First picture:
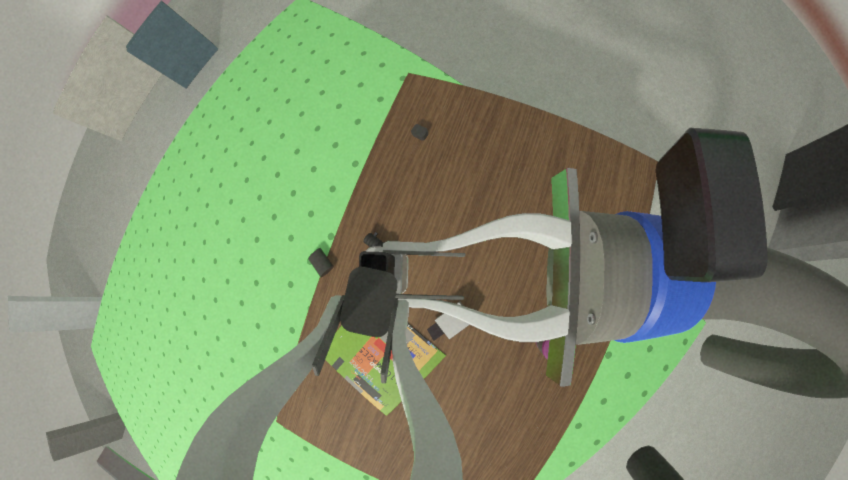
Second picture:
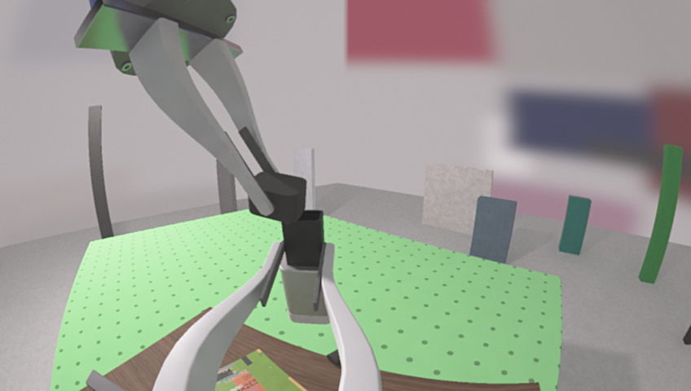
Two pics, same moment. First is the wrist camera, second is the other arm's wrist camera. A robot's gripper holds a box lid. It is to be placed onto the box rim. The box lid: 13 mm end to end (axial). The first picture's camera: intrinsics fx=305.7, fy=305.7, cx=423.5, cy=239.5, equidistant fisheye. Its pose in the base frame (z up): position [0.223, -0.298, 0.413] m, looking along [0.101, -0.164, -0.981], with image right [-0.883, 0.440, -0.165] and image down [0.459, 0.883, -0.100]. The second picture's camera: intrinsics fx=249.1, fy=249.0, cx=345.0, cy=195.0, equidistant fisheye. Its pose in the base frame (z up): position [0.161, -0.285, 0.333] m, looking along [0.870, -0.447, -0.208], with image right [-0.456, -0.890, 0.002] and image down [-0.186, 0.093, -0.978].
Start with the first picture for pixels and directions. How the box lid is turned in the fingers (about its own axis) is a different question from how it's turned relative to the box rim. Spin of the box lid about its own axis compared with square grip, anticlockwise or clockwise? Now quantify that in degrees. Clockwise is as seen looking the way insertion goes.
clockwise, 8°
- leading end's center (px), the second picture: [277, 209]
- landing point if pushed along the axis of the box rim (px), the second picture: [278, 214]
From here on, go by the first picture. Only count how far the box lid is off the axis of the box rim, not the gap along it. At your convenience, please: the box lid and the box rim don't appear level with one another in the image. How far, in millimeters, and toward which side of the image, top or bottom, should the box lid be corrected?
Toward the top, 10.7 mm
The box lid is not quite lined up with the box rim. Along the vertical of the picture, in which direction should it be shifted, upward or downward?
Upward
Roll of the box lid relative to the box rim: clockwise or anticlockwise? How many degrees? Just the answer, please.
clockwise, 9°
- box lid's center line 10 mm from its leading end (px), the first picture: [369, 302]
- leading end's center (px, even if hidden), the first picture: [370, 302]
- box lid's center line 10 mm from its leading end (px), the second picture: [277, 188]
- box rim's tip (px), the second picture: [302, 215]
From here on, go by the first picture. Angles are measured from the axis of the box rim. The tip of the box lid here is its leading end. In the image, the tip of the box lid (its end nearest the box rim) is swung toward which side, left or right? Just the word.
left
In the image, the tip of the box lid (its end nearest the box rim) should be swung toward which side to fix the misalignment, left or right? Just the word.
right
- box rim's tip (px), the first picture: [372, 273]
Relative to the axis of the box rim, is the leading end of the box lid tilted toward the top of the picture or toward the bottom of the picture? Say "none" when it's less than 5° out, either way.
down
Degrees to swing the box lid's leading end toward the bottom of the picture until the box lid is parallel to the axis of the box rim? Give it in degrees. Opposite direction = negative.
-7
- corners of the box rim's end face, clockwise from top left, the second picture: [286, 209], [323, 210], [320, 221], [279, 220]
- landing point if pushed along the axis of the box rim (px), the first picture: [371, 302]
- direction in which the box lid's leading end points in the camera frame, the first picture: [-0.14, 0.22, 0.96]
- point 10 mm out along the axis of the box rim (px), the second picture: [300, 192]
